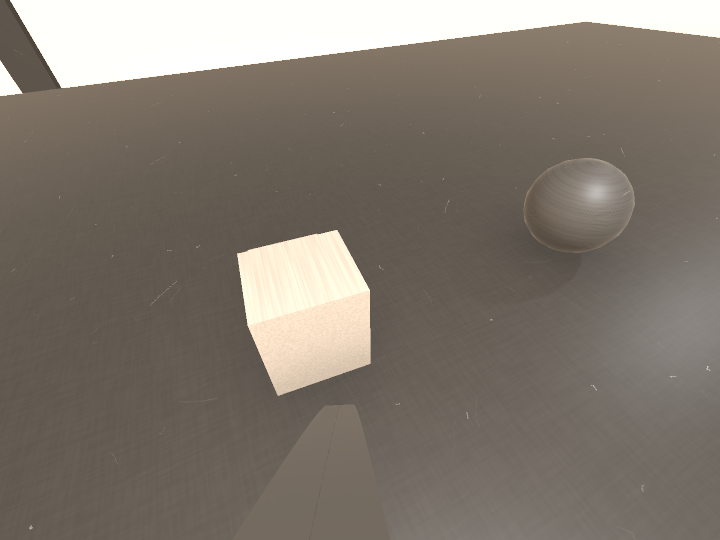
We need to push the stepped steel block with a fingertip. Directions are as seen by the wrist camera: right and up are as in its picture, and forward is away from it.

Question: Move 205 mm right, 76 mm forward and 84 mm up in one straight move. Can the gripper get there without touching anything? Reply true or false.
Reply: true
